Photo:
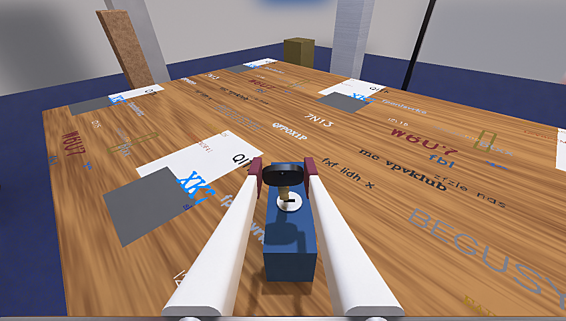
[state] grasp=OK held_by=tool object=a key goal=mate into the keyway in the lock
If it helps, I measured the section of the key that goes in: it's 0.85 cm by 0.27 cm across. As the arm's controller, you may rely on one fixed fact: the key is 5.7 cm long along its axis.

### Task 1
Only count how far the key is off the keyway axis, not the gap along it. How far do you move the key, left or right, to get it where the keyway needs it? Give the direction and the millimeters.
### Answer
3.1 mm right

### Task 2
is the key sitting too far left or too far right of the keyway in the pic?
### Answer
too far left

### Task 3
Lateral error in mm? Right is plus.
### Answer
-3.1 mm

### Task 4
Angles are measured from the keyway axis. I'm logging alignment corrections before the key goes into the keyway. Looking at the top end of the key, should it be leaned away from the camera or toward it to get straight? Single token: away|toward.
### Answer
away

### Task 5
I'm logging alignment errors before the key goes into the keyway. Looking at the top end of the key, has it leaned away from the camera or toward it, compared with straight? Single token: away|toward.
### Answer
toward
